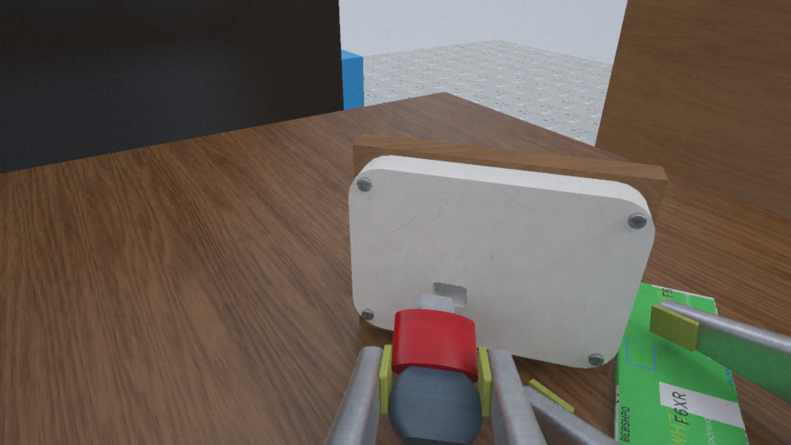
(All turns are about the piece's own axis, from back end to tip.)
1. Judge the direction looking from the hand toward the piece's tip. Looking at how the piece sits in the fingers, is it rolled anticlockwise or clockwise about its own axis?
clockwise
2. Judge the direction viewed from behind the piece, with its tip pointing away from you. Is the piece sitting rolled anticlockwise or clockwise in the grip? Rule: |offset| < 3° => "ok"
clockwise
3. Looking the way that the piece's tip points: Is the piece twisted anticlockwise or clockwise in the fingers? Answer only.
clockwise
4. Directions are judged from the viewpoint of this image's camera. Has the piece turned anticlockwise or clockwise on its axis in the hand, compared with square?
clockwise
